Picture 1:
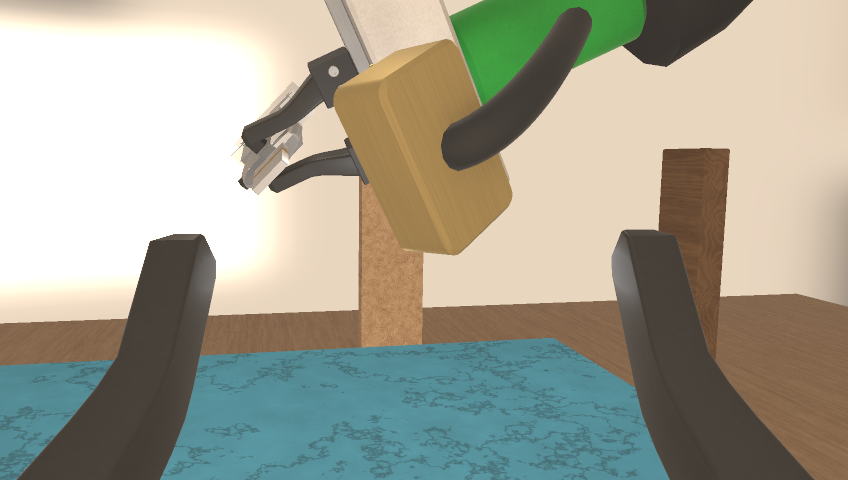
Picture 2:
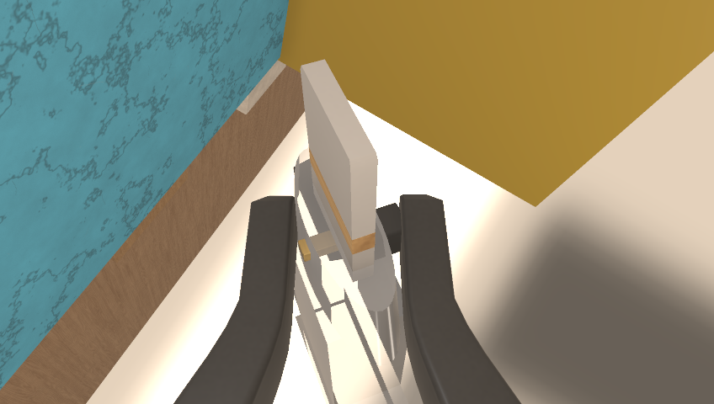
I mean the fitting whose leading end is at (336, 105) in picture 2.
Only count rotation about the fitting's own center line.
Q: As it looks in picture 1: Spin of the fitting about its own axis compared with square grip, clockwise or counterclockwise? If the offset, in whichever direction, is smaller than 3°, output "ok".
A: counterclockwise

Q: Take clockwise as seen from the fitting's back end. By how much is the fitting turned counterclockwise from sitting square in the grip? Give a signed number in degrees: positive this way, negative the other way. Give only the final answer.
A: -21
